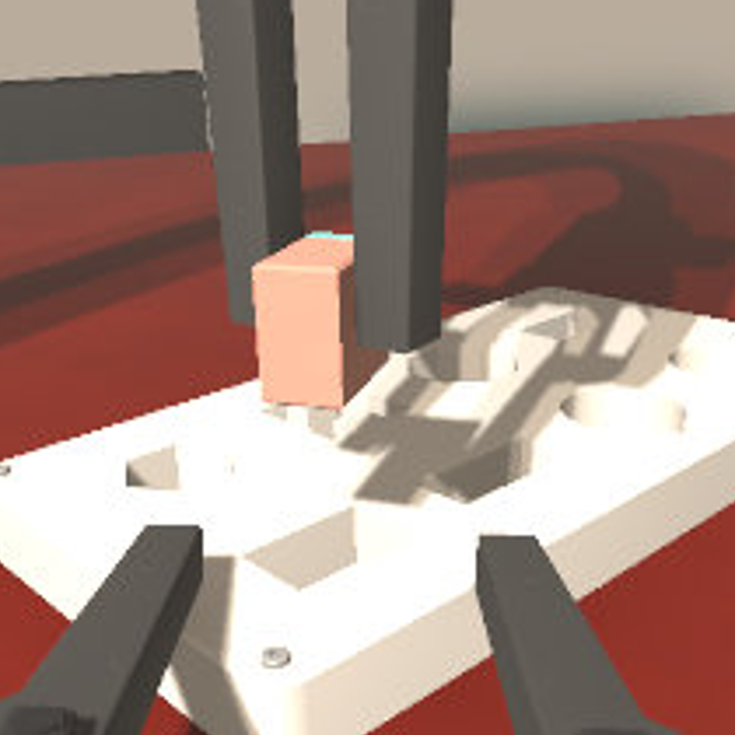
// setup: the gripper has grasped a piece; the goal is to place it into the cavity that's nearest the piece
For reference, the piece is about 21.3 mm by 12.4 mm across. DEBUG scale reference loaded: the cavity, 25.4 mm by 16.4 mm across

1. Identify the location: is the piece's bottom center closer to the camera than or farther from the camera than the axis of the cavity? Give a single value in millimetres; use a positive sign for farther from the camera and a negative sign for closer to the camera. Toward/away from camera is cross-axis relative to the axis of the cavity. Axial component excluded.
-2
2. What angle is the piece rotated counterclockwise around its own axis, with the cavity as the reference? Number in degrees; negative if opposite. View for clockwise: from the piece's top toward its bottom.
+28
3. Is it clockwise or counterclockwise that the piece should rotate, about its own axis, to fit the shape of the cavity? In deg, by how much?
28° clockwise
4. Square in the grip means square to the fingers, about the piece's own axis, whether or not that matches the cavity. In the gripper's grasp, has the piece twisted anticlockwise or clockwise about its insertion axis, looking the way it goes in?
Anticlockwise
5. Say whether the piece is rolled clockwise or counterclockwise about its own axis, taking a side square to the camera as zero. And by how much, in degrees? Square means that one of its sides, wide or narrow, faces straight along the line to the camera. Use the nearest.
22° clockwise
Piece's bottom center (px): (328, 383)
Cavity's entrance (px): (331, 546)
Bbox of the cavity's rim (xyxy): [238, 504, 423, 595]
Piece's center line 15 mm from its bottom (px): (324, 285)
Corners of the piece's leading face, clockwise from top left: (266, 403), (318, 359), (385, 364), (340, 410)
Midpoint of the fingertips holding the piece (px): (331, 329)
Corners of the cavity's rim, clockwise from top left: (238, 556), (354, 504), (423, 536), (305, 595)
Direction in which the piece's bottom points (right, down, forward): [0.05, 0.92, 0.38]
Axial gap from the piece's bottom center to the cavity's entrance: 29 mm
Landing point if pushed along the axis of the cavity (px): (335, 550)
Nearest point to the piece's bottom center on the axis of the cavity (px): (324, 379)
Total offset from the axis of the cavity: 2 mm
